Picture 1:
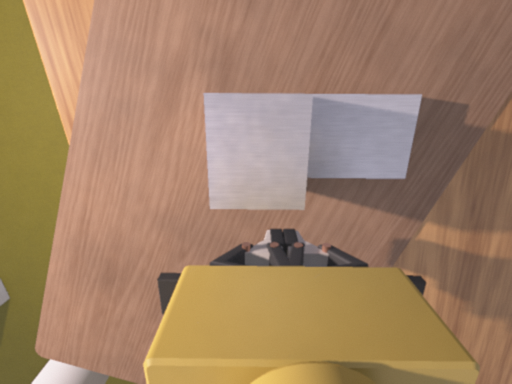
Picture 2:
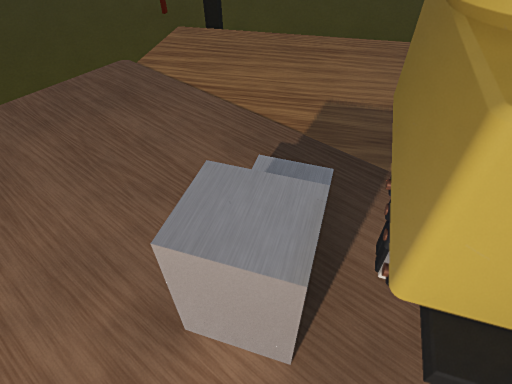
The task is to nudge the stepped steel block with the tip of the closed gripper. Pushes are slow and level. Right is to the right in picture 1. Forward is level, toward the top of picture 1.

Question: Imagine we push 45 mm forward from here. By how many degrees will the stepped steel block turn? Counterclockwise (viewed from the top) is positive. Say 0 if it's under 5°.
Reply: 0
